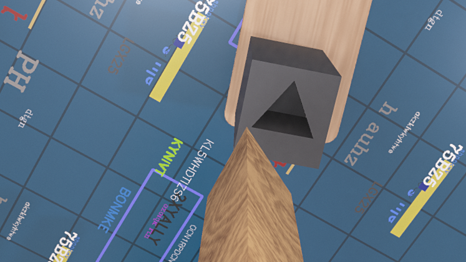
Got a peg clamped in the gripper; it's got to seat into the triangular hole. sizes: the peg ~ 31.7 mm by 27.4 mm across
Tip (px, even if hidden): x=248, y=171
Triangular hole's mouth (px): x=286, y=115
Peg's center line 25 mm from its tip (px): x=248, y=202
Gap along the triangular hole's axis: 0.0717 m
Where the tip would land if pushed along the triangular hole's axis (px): x=247, y=113
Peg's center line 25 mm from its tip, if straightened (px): x=248, y=202
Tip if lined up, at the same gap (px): x=300, y=174
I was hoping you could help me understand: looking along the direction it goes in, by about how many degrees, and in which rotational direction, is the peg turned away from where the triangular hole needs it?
13.3° counterclockwise
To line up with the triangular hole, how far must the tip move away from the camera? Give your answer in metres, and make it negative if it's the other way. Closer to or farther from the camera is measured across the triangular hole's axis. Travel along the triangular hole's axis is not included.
+0.0036
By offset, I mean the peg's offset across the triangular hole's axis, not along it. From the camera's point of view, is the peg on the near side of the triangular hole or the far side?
The near side.
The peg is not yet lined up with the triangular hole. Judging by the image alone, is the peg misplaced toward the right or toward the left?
Toward the left
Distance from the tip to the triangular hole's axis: 0.0196 m
